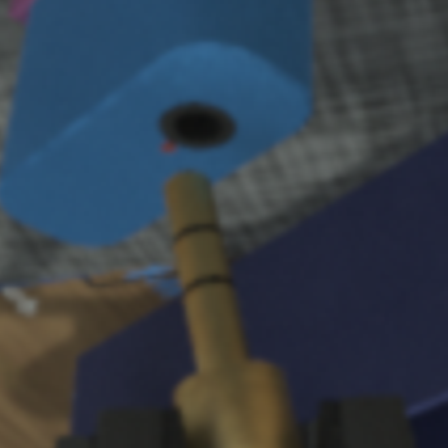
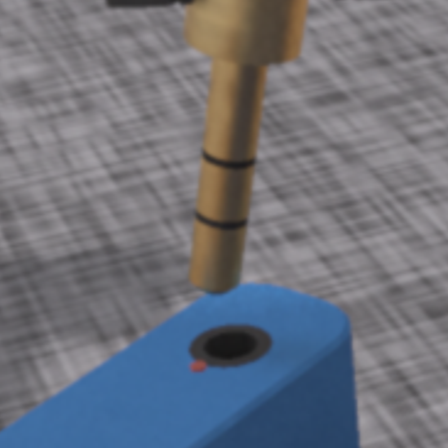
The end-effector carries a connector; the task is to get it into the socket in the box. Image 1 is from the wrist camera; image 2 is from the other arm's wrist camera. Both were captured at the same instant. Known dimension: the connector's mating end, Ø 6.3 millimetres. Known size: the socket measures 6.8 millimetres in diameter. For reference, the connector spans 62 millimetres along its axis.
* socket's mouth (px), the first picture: (197,126)
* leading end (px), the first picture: (185,180)
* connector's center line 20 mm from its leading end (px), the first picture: (213,313)
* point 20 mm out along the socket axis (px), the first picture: (189,255)
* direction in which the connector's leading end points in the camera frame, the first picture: [-0.23, -0.78, 0.58]
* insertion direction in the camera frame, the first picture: [-0.01, -0.79, 0.61]
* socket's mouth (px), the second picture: (230,345)
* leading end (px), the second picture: (213,286)
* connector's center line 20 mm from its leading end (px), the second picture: (232,128)
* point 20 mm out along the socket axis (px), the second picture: (211,196)
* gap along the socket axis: 8.5 mm
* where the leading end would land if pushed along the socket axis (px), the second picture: (221,347)
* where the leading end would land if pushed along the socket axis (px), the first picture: (189,127)

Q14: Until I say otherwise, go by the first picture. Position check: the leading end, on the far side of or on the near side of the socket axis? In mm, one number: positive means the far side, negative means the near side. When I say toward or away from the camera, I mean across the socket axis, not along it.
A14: 0.3

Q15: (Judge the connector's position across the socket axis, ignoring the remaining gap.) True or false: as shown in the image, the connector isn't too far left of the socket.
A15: False

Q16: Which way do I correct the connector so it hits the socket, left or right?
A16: right

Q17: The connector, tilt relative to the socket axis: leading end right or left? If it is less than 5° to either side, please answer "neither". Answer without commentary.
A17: left

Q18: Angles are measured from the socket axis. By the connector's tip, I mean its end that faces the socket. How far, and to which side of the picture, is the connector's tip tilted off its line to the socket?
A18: 13° to the left
